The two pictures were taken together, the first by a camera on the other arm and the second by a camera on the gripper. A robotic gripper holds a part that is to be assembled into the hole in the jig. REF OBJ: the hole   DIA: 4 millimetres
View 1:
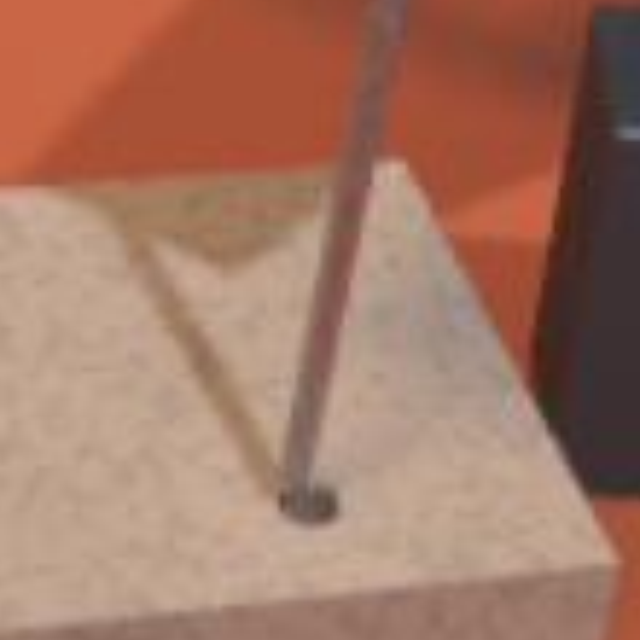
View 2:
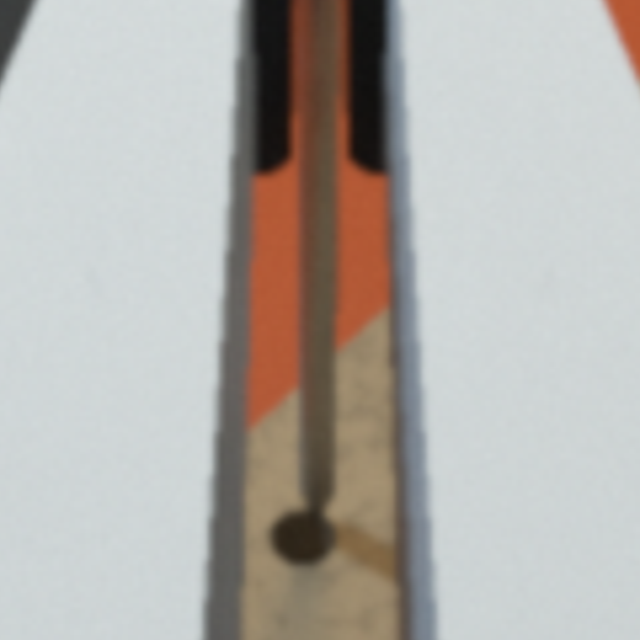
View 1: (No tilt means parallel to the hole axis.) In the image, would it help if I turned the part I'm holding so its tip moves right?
Yes
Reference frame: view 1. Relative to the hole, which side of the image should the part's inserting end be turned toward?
Right
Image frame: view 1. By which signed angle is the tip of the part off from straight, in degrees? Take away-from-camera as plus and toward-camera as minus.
-7°
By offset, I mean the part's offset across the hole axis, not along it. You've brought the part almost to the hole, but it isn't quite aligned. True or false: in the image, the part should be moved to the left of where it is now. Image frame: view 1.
False
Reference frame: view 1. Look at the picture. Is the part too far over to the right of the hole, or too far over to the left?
left
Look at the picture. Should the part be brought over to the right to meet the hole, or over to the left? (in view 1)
right
